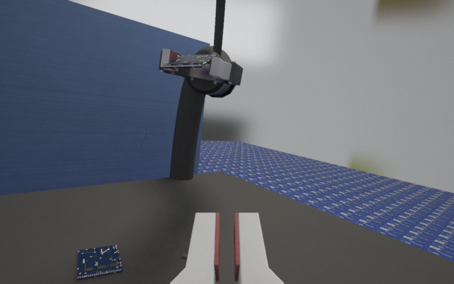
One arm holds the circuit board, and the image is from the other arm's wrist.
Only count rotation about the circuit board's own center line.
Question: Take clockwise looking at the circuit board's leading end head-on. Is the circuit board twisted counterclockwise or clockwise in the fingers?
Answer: Counterclockwise
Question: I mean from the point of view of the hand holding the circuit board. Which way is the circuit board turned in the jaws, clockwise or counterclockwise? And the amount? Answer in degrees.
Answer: Clockwise, 11 deg
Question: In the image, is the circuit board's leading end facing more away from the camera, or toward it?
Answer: Toward
